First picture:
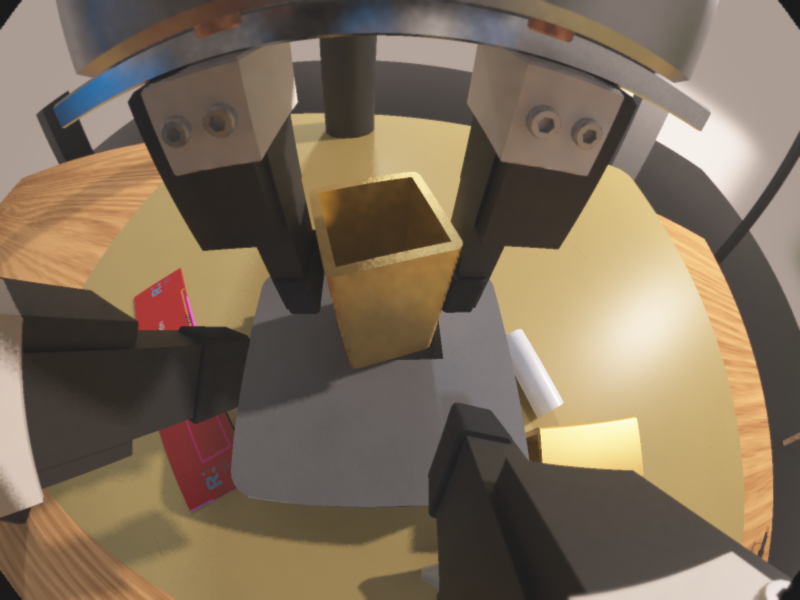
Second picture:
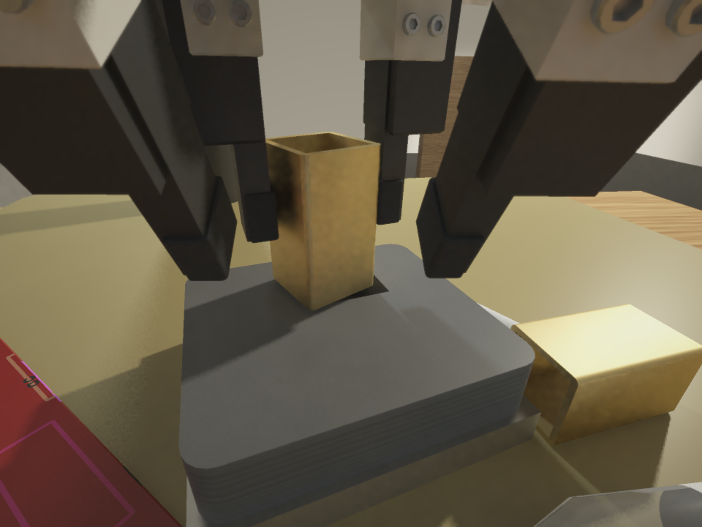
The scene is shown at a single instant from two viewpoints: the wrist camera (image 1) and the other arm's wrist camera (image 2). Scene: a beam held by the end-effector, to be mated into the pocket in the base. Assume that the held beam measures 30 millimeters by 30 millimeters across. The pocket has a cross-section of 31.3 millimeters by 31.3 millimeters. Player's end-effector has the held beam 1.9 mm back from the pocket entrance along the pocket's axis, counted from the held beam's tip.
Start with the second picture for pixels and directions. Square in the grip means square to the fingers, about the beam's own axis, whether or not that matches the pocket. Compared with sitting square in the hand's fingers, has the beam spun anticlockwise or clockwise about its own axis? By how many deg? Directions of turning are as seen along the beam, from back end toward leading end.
16 deg anticlockwise
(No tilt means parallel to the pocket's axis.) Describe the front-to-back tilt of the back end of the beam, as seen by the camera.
Leaning toward the camera
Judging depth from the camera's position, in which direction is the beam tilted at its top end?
Toward the camera's position
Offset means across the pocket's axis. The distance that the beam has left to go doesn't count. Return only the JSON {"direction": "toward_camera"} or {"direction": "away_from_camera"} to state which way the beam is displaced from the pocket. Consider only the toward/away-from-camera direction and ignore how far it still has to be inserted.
{"direction": "toward_camera"}
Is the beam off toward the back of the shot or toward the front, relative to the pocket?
Toward the front
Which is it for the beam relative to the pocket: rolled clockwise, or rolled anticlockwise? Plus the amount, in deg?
16 deg anticlockwise
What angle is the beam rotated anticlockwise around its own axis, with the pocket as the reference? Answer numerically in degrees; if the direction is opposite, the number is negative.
16
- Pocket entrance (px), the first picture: (398, 322)
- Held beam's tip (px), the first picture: (380, 322)
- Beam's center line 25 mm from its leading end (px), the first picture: (379, 284)
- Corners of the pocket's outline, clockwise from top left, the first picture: (359, 289), (434, 289), (443, 359), (356, 360)
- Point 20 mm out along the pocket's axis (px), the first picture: (402, 291)
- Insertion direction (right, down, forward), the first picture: [-0.06, 0.56, 0.82]
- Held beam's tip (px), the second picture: (322, 280)
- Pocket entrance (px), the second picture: (338, 279)
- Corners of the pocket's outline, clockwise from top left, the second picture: (292, 269), (358, 258), (389, 291), (312, 307)
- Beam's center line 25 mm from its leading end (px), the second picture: (321, 222)
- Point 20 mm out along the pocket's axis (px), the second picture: (338, 234)
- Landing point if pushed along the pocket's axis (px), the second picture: (322, 284)
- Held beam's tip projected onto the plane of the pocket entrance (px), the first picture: (380, 325)
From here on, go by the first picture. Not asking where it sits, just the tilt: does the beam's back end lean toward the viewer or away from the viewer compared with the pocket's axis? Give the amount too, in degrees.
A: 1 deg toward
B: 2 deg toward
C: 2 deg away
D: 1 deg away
B
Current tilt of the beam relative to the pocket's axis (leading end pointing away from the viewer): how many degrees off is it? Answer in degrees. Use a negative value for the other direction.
2
